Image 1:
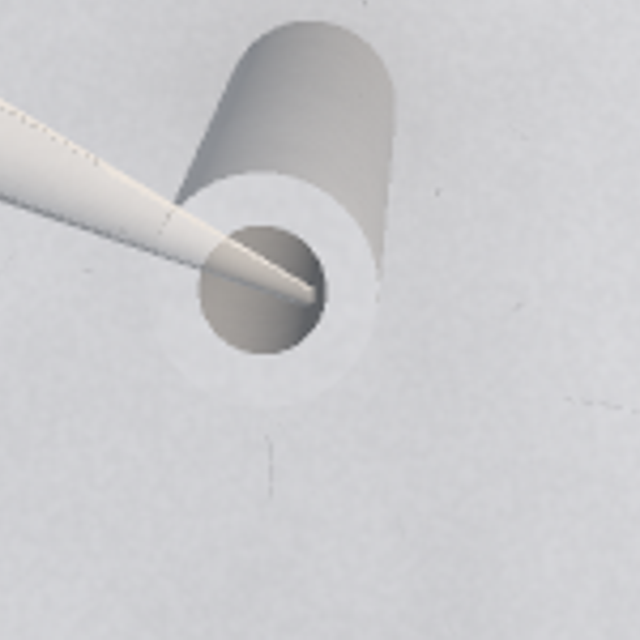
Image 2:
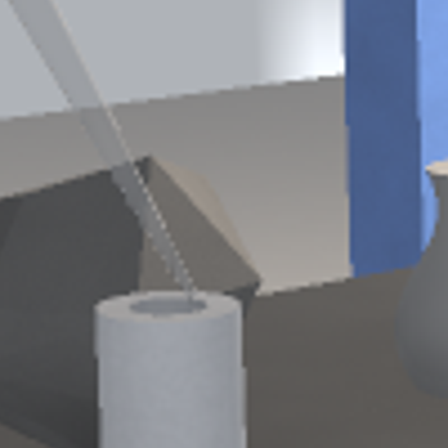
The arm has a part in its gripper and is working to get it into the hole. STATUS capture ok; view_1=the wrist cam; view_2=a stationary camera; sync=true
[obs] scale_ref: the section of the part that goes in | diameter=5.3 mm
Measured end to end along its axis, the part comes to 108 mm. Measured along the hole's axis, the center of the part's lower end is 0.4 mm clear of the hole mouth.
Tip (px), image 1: [305, 295]
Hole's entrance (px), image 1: [262, 290]
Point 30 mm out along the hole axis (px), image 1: [234, 395]
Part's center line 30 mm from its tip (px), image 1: [52, 176]
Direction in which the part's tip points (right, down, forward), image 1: [0.43, 0.36, 0.83]
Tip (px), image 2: [193, 299]
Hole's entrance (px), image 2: [167, 306]
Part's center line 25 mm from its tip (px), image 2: [51, 37]
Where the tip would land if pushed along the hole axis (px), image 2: [194, 304]
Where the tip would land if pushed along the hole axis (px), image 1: [305, 294]
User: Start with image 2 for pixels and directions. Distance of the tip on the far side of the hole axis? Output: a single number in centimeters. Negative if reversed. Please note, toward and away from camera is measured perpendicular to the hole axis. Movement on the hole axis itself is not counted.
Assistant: 0.05
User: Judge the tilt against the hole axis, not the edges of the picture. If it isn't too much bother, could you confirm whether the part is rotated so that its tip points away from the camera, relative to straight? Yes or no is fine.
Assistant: No
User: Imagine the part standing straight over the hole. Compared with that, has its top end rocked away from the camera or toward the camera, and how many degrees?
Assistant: Away from the camera, 11 degrees.
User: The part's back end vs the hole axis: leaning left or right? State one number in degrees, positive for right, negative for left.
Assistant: -26
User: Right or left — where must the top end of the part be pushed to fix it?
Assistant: It must be pushed to the right.
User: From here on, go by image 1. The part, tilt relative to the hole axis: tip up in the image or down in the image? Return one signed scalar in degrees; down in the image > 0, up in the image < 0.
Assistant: 18
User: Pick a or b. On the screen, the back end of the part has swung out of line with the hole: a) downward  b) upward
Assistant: b
